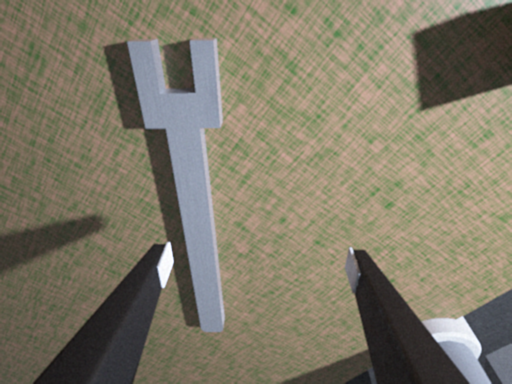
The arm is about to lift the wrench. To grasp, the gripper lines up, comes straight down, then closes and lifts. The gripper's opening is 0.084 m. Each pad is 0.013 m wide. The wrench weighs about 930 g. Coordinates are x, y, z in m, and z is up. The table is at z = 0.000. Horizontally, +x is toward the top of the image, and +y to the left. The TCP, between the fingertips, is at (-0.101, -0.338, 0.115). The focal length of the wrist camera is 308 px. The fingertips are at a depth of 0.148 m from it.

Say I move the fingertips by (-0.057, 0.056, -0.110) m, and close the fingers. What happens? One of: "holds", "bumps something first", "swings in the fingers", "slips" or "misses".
holds
